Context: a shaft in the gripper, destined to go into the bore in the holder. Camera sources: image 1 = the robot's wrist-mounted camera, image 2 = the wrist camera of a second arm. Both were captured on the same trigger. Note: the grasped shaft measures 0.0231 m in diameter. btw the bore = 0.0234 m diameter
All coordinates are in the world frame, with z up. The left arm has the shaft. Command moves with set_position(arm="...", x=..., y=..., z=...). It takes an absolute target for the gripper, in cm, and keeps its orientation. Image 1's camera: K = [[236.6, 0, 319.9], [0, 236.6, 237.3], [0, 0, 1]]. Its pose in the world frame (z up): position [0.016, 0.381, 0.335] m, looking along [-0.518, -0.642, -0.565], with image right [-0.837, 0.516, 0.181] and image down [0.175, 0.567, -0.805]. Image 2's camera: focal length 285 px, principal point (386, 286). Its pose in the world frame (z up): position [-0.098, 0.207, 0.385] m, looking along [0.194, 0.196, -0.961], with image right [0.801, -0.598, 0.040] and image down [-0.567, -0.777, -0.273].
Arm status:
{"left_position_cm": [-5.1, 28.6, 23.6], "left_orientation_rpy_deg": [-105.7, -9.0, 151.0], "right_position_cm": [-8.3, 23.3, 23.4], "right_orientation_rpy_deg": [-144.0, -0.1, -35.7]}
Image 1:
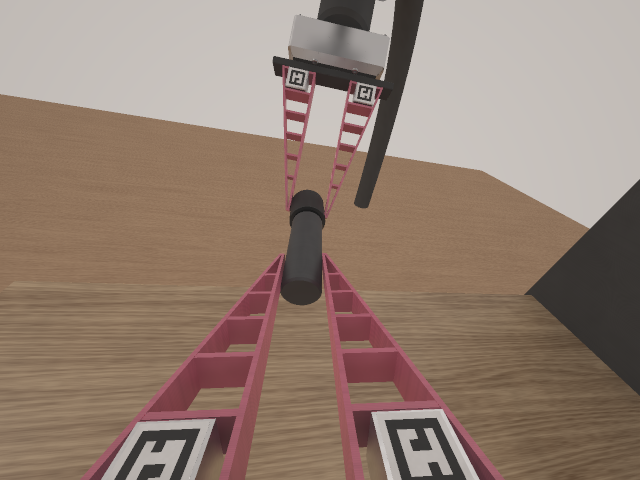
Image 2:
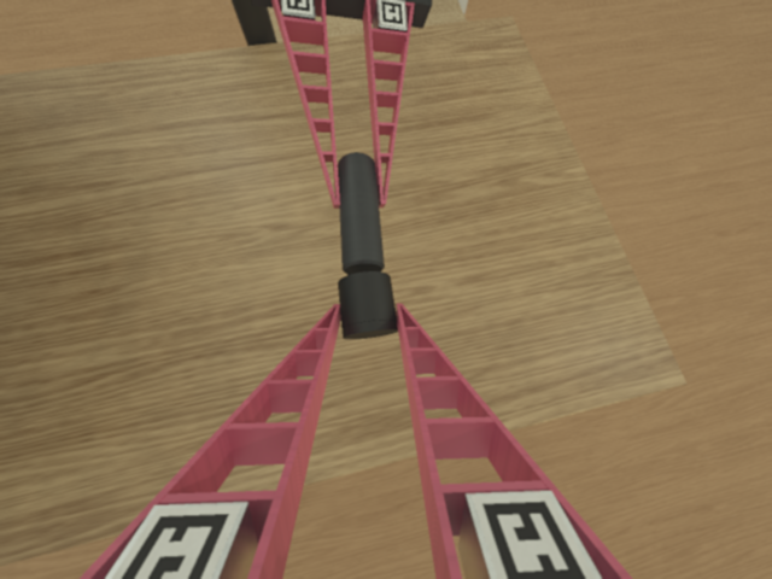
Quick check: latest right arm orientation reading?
[-144.0, -0.1, -35.7]
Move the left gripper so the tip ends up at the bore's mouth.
set_position(arm="left", x=-5.4, y=28.2, z=23.4)
